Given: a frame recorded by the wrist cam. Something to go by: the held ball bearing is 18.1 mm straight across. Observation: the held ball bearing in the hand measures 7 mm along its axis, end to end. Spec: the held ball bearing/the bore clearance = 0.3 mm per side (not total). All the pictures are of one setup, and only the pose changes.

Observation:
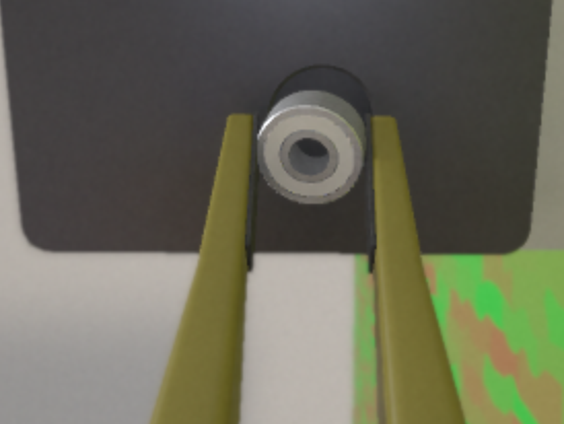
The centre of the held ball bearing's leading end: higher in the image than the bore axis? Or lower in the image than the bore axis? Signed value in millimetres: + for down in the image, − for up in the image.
+1.4
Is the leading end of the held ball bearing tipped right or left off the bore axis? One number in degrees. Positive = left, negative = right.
-9
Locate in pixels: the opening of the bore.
[322, 119]
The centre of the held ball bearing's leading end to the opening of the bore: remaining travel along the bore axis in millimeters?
Unclear when looking along the axis: about 1 to 16 mm. A side view would settle it.

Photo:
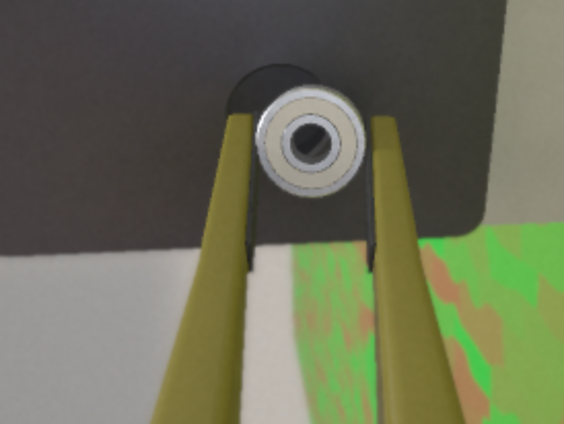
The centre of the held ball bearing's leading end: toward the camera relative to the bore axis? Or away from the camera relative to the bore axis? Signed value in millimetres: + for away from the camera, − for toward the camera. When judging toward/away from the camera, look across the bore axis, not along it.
+1.1
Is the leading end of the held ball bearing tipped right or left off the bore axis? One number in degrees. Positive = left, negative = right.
-5
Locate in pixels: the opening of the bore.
[280, 116]
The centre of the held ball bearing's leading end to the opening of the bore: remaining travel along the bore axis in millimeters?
10.7 mm

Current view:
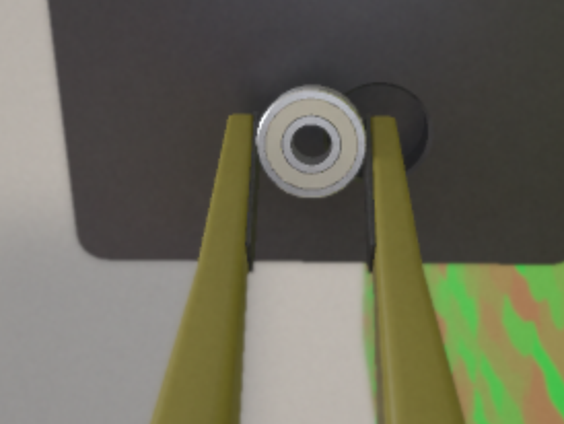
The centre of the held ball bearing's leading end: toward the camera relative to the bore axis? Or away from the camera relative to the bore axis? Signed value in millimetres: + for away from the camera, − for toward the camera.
-3.3
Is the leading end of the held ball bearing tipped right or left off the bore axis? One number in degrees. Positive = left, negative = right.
0
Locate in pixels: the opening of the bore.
[378, 135]
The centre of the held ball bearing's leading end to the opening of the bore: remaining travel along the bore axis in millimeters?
7.2 mm

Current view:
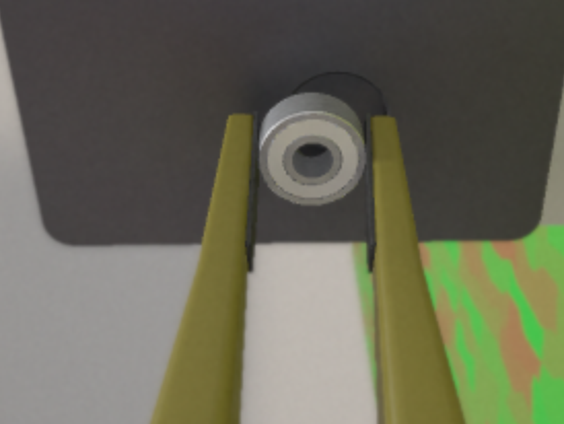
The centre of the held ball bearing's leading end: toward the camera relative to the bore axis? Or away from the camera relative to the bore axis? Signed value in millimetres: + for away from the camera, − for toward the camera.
-1.0
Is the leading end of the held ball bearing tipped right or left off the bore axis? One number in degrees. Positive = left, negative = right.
+1
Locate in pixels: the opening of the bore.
[336, 122]
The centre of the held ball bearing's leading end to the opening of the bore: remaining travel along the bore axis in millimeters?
8.2 mm

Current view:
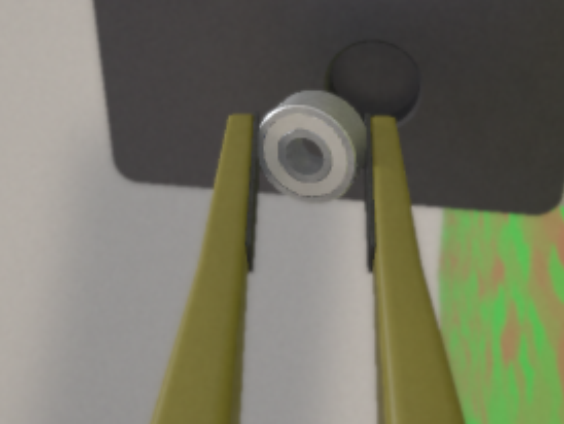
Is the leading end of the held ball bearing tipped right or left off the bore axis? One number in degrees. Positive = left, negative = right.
-13
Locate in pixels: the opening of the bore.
[373, 87]
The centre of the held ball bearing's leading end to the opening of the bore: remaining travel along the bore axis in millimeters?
25.6 mm

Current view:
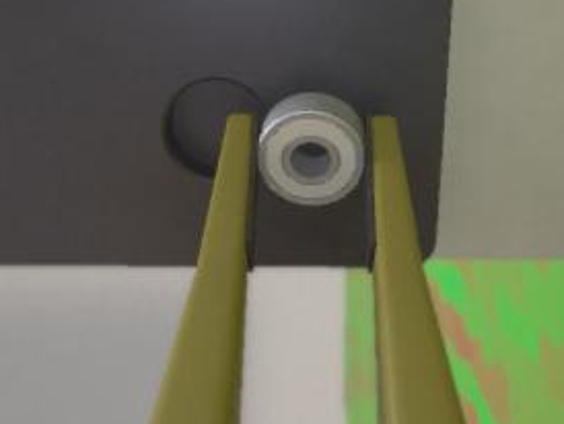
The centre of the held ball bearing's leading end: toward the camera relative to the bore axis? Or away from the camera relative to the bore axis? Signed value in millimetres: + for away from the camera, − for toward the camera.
-4.4
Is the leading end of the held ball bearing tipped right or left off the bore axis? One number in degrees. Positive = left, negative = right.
-1
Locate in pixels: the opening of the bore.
[217, 132]
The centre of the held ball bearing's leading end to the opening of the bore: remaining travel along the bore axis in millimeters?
6.6 mm

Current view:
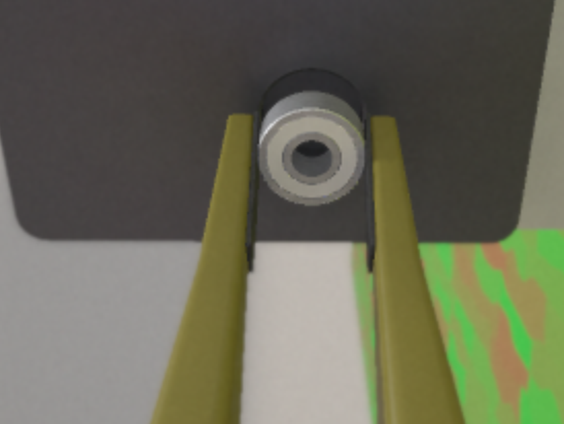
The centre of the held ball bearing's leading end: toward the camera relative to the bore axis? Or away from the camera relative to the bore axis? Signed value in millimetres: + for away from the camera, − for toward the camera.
0.0
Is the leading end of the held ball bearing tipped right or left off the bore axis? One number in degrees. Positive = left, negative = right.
0
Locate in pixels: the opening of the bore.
[312, 120]
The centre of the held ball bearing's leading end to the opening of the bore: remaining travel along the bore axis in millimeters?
8.0 mm
